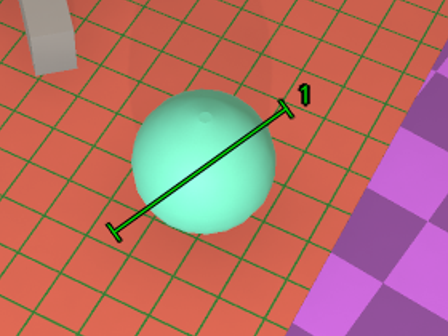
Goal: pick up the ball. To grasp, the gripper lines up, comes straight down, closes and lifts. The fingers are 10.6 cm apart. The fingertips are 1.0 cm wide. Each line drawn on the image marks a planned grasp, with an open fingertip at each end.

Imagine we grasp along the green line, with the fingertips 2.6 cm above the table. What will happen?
It's held firmly, and lifts cleanly.
